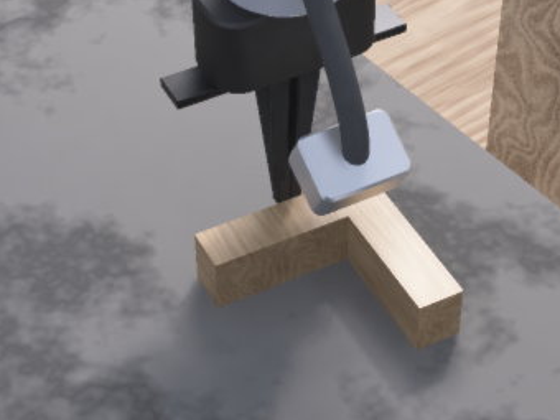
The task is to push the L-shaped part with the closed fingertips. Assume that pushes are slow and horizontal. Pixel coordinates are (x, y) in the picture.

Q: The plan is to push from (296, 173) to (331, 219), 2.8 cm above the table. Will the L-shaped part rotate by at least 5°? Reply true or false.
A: false
